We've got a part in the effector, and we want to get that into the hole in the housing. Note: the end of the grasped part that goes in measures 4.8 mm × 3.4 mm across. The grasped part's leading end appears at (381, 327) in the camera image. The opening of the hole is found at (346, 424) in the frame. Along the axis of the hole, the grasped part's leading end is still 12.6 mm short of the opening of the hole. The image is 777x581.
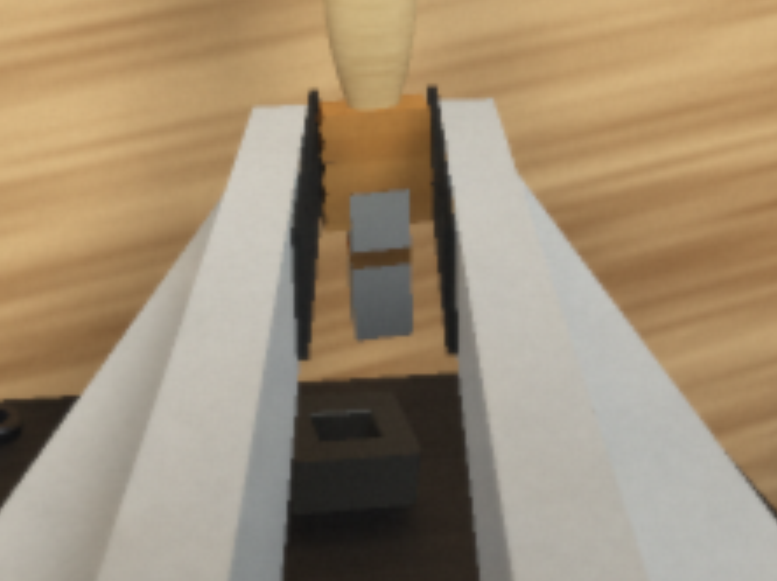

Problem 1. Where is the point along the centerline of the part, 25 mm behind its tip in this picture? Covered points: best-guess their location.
(371, 39)

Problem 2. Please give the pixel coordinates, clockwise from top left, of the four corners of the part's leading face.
(350, 319), (406, 313), (413, 335), (355, 341)

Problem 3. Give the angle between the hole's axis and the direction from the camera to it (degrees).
59°

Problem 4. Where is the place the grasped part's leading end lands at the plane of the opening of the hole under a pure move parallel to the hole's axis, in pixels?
(367, 467)

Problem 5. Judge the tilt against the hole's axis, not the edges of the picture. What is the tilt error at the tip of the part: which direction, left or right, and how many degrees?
Right, 7°

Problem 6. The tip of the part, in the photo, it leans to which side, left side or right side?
right

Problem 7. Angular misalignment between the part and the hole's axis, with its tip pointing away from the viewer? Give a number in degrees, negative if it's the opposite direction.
4

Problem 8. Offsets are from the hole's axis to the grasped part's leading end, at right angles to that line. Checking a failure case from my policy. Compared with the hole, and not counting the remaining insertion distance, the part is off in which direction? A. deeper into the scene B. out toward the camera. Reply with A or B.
B

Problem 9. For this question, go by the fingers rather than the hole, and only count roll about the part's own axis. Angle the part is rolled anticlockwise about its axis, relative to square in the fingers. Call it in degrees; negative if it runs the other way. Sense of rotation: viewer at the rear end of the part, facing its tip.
8

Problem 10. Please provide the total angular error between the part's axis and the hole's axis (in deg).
8°
